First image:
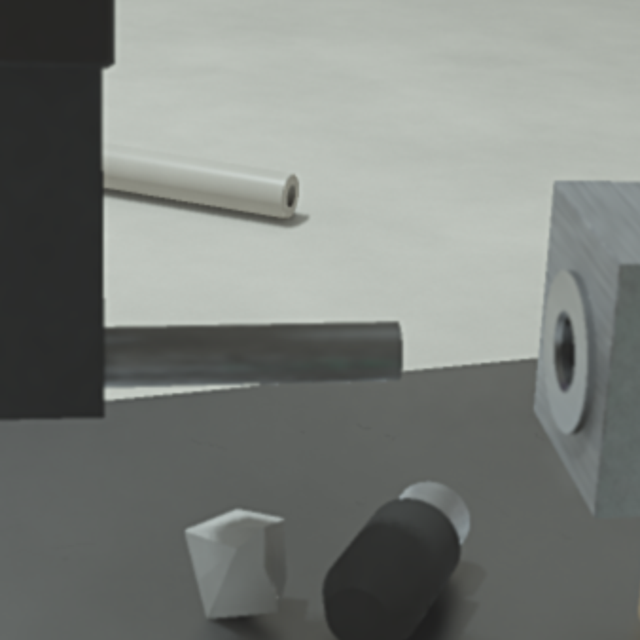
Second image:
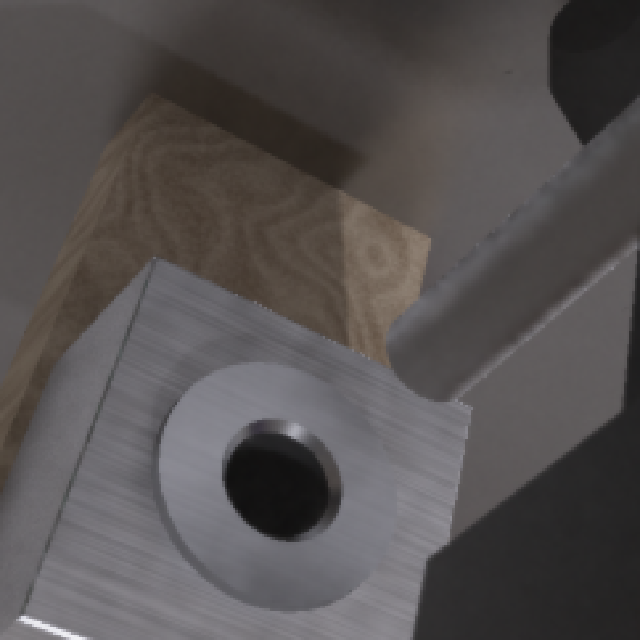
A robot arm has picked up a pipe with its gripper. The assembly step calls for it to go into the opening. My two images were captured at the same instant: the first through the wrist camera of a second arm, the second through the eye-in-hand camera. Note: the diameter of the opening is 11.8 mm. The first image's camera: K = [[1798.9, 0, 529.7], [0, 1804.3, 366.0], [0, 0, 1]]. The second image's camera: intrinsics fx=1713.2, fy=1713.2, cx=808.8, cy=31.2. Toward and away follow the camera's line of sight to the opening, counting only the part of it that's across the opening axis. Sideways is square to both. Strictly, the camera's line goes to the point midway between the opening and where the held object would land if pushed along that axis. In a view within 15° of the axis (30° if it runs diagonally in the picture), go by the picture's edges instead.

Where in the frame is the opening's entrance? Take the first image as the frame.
(564, 351)

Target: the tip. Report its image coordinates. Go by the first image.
(398, 351)

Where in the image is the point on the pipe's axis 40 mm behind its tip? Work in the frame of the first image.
(146, 356)

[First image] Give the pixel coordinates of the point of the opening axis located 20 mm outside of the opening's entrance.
(446, 354)

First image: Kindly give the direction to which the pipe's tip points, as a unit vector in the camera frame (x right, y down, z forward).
[0.97, -0.02, 0.25]

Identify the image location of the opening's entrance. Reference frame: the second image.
(283, 479)

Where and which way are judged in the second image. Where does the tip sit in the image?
(430, 356)

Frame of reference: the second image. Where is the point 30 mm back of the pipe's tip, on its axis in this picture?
(618, 190)

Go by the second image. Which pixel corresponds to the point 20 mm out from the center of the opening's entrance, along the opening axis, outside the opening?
(386, 388)

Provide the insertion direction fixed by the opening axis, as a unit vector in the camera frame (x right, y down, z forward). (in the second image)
[-0.66, 0.57, 0.49]

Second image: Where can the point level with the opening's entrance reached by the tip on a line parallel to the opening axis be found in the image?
(281, 485)

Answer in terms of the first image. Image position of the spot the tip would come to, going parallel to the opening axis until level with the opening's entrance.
(564, 347)

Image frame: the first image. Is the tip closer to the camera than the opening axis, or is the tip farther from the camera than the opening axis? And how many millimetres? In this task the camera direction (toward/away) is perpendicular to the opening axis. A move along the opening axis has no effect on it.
Closer, 0.3 mm

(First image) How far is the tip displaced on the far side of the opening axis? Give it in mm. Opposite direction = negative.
-0.3

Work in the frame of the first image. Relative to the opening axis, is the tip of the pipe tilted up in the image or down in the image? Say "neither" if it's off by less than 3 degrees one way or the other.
neither

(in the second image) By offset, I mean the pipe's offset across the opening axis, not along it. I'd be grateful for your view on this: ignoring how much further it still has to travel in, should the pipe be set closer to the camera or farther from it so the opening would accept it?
farther
